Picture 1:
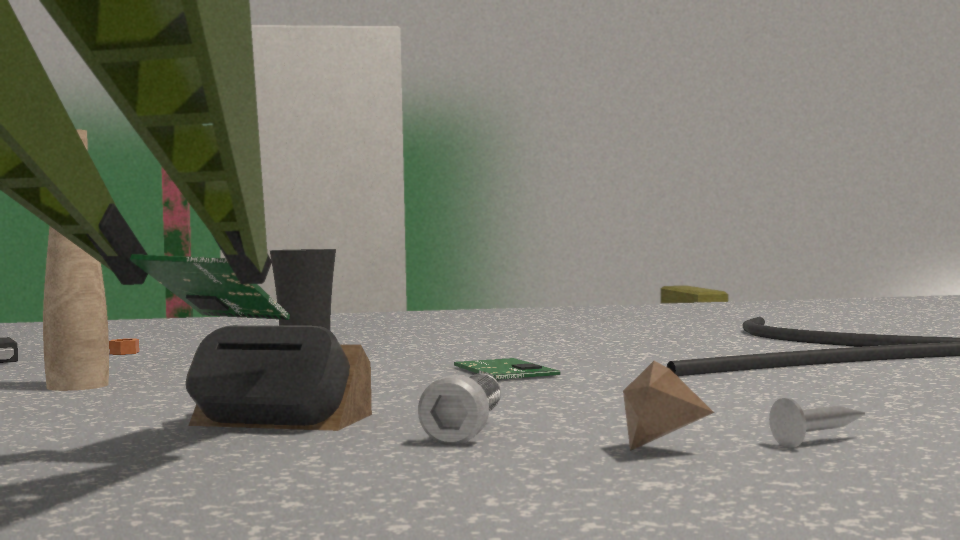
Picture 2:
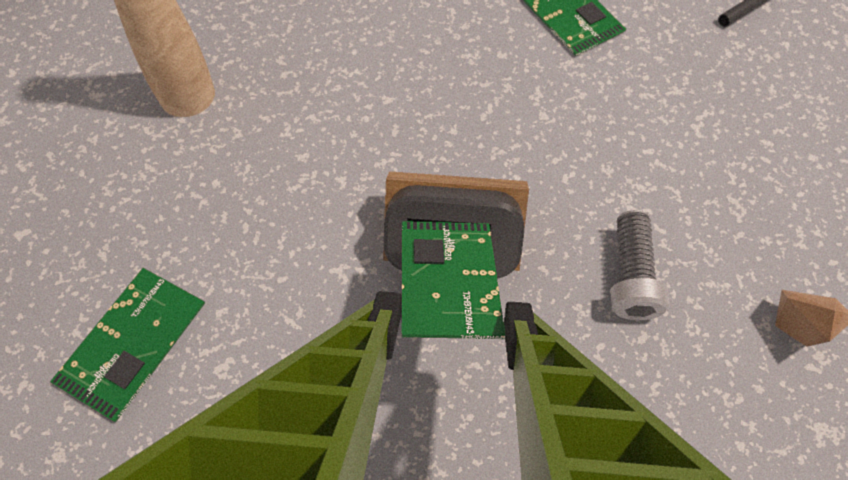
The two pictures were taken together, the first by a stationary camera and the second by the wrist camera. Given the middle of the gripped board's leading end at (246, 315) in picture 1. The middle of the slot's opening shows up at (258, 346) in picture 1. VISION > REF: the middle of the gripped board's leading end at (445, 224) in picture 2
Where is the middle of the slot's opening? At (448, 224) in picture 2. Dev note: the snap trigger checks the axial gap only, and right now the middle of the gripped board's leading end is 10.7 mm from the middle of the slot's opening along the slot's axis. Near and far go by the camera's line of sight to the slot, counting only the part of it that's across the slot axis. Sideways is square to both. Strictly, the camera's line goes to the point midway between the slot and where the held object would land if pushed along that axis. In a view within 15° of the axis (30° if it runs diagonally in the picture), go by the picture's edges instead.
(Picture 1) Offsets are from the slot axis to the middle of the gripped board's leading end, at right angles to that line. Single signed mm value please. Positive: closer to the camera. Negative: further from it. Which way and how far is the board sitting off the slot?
-3.6
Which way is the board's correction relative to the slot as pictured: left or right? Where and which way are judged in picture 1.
Left
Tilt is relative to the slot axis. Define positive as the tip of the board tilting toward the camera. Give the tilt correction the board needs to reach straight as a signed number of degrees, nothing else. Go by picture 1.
17
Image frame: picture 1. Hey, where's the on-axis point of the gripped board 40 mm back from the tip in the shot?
(192, 269)
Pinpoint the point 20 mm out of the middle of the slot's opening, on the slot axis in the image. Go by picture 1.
(233, 307)
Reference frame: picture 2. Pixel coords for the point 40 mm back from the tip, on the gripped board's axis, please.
(452, 314)
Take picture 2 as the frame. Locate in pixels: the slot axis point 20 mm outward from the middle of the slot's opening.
(446, 247)
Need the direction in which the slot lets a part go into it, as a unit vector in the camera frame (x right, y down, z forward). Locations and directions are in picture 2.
[0.07, -0.37, 0.93]
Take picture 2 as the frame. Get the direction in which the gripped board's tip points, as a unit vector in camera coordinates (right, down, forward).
[-0.01, -0.64, 0.77]
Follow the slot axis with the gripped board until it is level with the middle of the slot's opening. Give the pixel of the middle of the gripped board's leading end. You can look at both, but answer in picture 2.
(446, 213)
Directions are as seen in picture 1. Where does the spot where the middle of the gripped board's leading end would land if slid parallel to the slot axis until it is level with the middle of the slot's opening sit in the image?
(259, 335)
